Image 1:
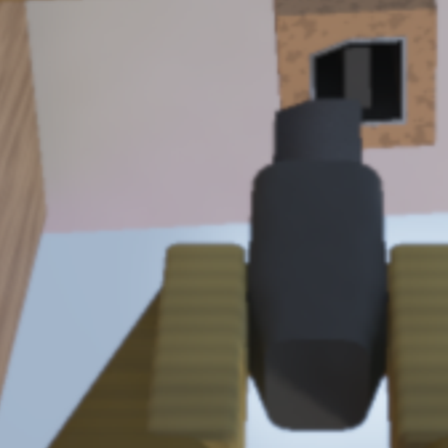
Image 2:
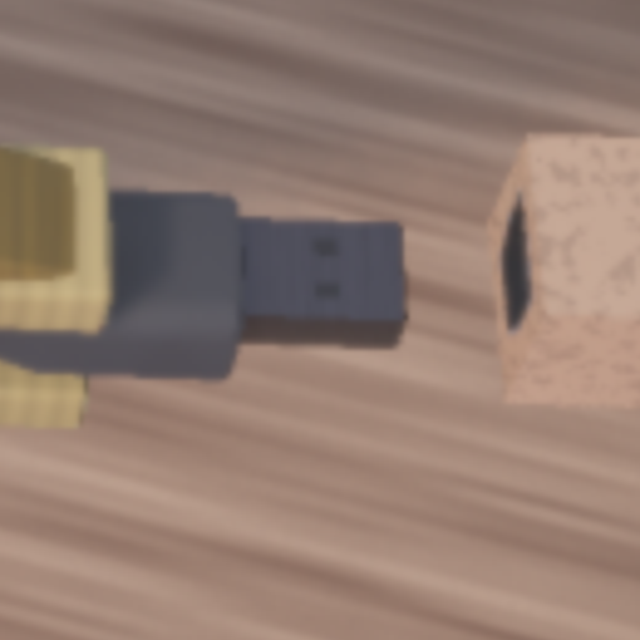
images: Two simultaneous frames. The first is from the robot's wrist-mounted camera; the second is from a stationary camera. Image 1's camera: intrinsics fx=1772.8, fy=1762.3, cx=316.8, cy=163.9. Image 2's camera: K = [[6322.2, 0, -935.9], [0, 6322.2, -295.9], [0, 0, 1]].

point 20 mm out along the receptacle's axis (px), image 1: x=376, y=218
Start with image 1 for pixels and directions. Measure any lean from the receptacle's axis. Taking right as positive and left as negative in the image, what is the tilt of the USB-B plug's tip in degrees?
2.8°
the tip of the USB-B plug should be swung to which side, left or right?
left
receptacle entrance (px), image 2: x=516, y=268
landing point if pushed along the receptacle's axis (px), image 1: x=312, y=87
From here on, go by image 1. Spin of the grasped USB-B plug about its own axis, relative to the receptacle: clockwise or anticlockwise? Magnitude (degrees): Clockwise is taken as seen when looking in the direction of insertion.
clockwise, 1.4°
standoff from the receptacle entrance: 8 mm
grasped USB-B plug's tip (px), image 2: x=398, y=294
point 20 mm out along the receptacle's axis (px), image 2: x=241, y=258
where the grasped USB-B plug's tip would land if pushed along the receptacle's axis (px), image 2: x=504, y=297
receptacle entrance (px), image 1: x=358, y=82
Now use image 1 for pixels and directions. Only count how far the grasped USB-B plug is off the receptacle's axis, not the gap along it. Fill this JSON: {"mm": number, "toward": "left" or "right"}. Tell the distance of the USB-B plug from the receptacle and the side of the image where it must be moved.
{"mm": 4, "toward": "right"}
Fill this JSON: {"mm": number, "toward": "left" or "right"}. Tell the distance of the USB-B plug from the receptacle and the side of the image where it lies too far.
{"mm": 4, "toward": "left"}
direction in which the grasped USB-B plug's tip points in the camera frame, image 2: [1.00, 0.03, -0.07]
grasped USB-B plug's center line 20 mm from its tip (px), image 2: x=124, y=283
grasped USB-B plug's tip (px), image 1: x=317, y=137
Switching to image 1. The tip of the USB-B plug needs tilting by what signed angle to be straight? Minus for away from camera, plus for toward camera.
+1.9°
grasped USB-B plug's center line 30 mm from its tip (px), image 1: x=317, y=366
